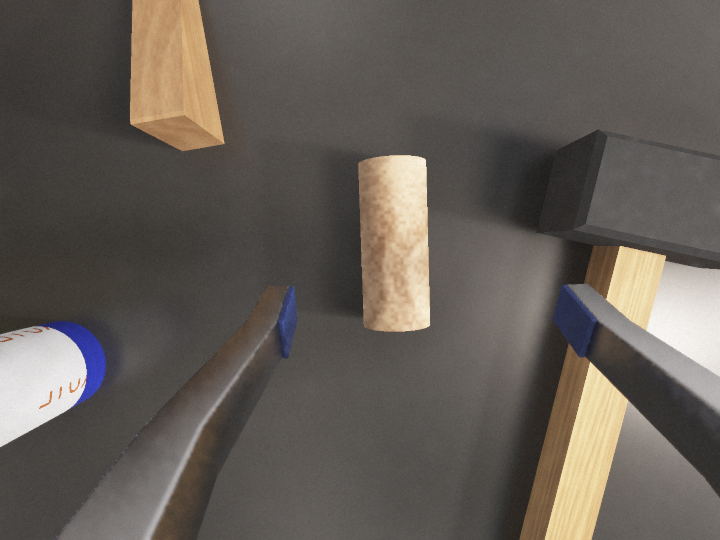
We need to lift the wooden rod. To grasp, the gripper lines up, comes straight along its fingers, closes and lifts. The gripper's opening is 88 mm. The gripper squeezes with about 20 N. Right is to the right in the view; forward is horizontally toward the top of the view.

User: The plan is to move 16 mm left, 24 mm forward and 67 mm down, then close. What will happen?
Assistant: It's held firmly, and lifts cleanly.

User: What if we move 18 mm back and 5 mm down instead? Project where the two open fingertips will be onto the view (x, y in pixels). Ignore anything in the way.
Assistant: (298, 351) and (548, 350)

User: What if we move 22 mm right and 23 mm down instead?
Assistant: (362, 295) and (586, 294)

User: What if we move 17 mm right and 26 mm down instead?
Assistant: (348, 294) and (567, 293)

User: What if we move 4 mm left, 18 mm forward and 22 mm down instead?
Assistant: (296, 249) and (521, 247)

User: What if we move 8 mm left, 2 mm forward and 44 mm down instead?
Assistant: (295, 285) and (492, 284)

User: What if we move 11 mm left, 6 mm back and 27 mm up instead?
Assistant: (238, 340) and (561, 339)

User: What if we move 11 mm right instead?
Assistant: (327, 303) and (587, 302)
